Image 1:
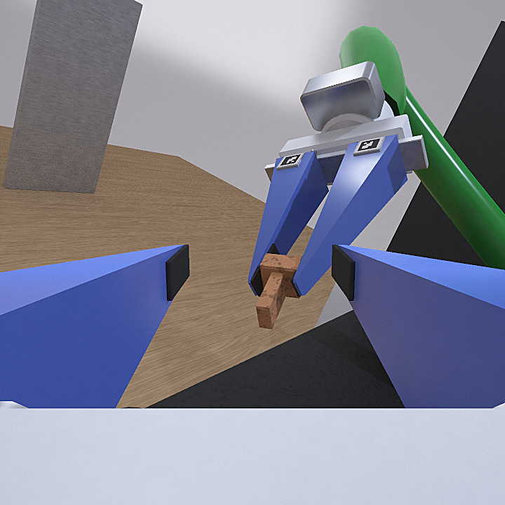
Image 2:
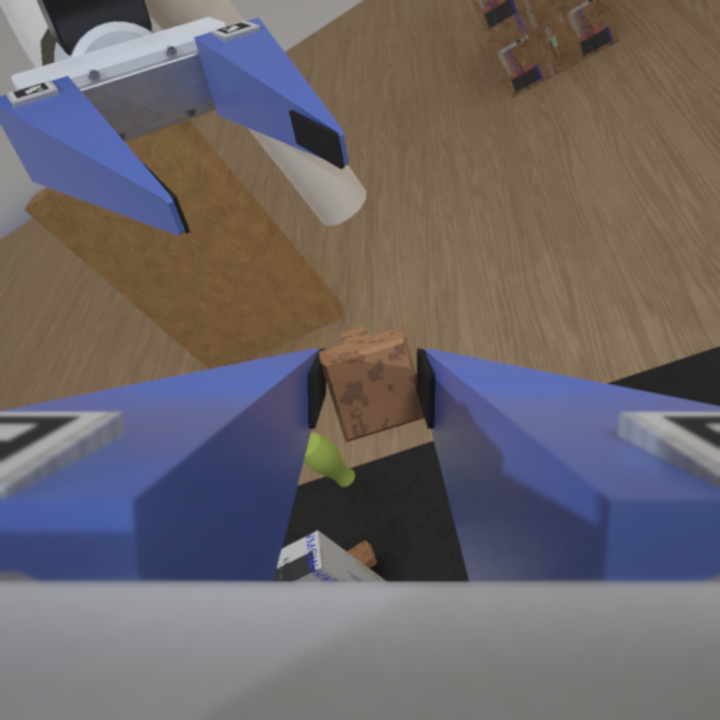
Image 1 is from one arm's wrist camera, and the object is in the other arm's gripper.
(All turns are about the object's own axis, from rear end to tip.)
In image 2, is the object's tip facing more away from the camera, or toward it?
Away
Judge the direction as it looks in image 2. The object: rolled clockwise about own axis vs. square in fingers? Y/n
No
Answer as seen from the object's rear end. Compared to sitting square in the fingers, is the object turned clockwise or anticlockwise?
Anticlockwise
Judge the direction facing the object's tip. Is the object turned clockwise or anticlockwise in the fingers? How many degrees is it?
Clockwise, 15.5°
